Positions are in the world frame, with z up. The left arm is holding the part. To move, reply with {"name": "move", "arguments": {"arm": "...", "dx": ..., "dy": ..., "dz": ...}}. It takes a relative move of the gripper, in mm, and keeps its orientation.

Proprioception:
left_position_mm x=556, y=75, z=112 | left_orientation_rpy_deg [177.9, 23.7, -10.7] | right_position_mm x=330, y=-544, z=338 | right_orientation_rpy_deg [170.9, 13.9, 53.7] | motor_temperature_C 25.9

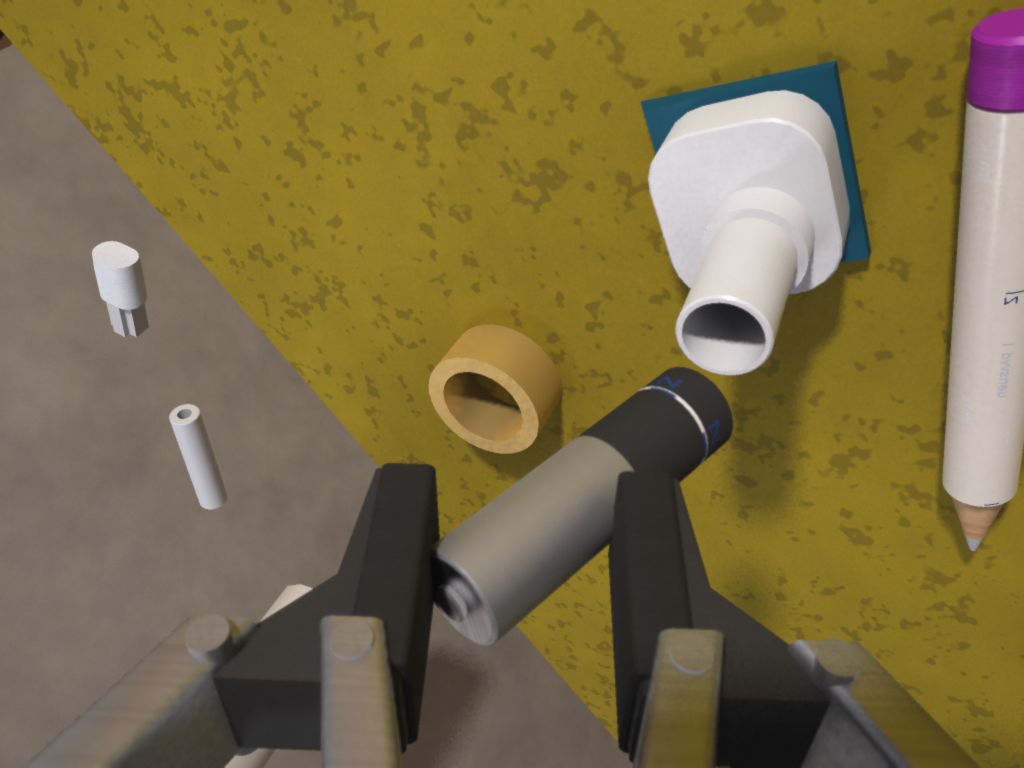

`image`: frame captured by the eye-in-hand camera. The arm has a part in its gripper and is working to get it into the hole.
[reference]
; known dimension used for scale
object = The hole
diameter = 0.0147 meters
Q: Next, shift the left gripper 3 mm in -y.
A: {"name": "move", "arguments": {"arm": "left", "dx": 0, "dy": -3, "dz": 0}}
